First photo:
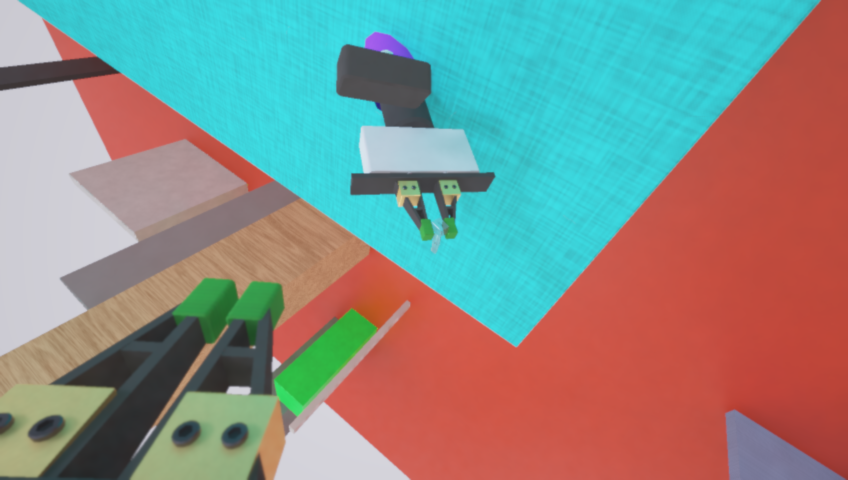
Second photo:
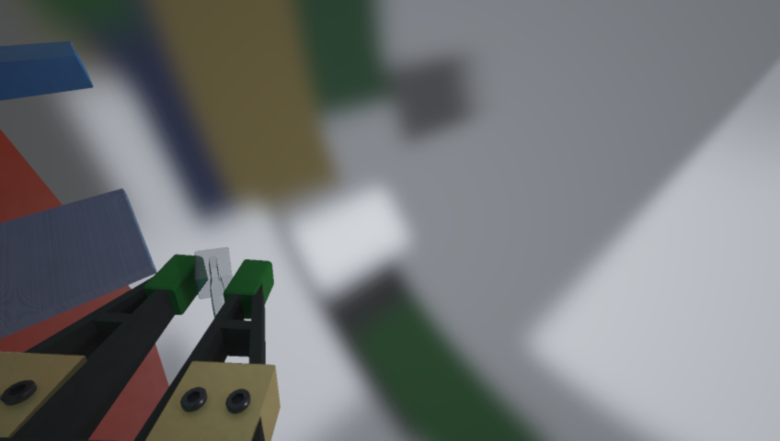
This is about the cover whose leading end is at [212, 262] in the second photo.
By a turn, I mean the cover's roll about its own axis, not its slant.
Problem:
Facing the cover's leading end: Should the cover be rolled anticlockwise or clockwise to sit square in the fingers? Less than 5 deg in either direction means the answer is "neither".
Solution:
Clockwise
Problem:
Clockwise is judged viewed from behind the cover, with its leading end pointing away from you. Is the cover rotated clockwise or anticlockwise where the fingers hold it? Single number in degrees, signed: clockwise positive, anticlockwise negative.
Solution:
25
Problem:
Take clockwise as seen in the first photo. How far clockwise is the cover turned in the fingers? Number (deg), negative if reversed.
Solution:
-25
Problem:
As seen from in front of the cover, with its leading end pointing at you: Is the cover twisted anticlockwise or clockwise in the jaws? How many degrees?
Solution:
Anticlockwise, 25 deg
